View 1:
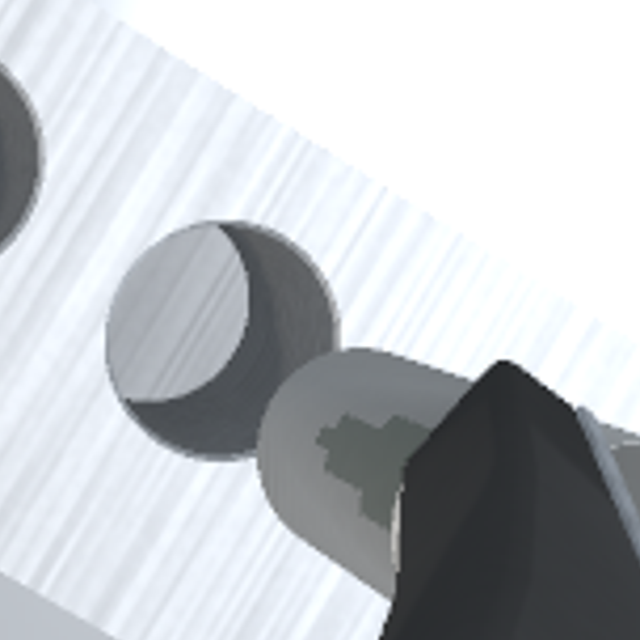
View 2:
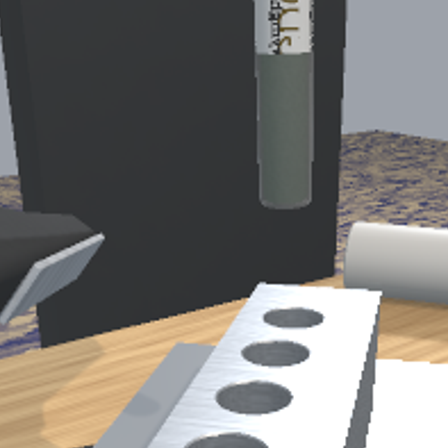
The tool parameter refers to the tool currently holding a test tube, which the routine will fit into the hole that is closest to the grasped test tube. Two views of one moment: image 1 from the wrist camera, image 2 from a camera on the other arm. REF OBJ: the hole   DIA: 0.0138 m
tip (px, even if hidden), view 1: x=353, y=449
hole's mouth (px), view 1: x=223, y=341
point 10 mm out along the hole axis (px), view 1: x=261, y=361
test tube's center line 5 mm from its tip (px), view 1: x=379, y=462
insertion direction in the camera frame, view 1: [-0.15, -0.06, 0.99]
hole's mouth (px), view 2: x=275, y=352
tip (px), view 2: x=285, y=202
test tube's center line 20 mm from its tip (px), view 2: x=284, y=92
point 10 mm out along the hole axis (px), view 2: x=276, y=307
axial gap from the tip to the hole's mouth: 31.0 mm
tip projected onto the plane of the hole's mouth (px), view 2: x=283, y=351
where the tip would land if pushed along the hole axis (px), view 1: x=221, y=369

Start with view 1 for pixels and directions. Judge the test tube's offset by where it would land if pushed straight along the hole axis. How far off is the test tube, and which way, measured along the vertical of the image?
1.7 mm toward the bottom

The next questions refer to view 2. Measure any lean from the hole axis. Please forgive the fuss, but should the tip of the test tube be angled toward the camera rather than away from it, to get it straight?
Yes

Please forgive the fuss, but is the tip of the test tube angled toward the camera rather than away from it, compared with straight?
No

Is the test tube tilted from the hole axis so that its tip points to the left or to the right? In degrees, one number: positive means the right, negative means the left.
1.5
